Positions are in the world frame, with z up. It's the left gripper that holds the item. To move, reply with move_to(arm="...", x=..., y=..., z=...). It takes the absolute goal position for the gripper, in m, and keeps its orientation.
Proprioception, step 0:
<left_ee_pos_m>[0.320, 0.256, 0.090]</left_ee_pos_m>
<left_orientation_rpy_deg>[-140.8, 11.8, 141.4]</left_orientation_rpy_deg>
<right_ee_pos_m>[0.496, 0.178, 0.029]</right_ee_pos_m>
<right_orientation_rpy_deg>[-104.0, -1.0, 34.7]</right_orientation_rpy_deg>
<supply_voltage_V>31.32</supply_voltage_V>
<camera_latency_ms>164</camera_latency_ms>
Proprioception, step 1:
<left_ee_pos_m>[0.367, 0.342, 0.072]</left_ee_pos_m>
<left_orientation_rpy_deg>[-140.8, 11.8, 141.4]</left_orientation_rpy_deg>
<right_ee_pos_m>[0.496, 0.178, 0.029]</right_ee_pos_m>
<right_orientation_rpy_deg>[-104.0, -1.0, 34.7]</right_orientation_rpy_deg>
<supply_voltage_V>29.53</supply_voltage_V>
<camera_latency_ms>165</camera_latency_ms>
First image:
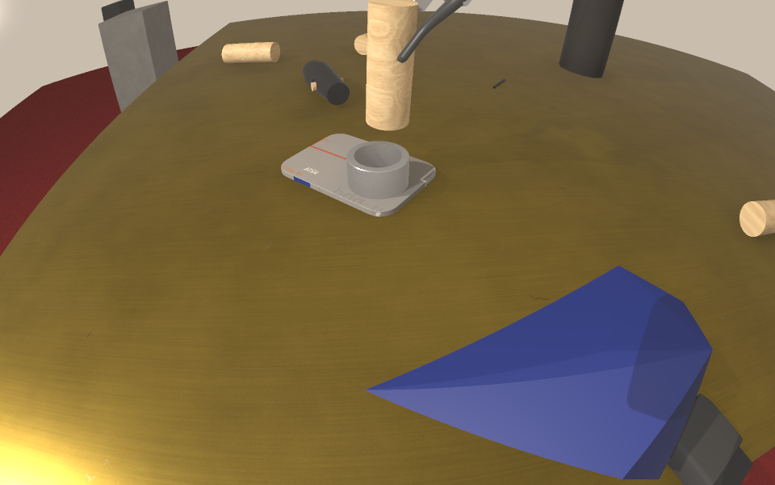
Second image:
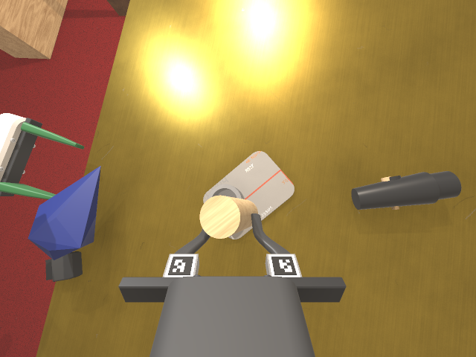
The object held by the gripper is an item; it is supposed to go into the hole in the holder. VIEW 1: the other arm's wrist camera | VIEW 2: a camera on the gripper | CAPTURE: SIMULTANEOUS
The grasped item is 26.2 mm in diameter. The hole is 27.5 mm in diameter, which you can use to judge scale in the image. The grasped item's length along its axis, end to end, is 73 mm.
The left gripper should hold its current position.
move_to(arm="left", x=0.367, y=0.342, z=0.072)

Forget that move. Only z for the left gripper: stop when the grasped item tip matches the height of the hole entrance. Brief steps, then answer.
Now at [0.367, 0.342, 0.072]
Move by [0.000, 0.000, -0.011]
x: 0.367 + 0.000 = 0.367
y: 0.342 + 0.000 = 0.342
z: 0.072 - 0.011 = 0.061
Answer: move_to(arm="left", x=0.367, y=0.342, z=0.061)

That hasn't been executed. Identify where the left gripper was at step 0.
[0.320, 0.256, 0.090]

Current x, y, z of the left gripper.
[0.367, 0.342, 0.072]

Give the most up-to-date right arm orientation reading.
[-104.0, -1.0, 34.7]
